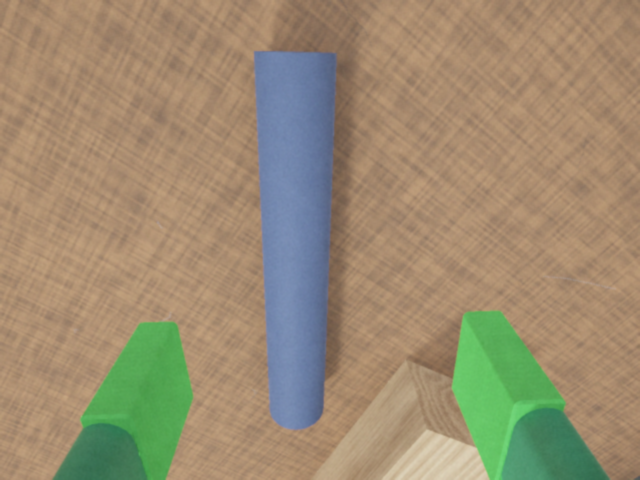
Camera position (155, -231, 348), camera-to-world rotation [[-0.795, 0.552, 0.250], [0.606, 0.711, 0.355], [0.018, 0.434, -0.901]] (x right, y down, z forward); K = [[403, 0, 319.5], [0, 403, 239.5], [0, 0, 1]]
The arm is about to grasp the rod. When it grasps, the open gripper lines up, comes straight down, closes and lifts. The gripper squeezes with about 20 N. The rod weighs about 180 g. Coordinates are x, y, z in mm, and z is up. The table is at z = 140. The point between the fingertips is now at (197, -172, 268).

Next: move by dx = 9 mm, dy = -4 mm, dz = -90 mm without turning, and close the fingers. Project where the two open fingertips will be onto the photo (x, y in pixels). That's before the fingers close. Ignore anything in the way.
(220, 226) and (371, 222)

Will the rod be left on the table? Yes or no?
Yes

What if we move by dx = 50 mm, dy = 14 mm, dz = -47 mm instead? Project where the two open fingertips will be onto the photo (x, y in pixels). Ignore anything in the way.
(155, 358) and (325, 352)
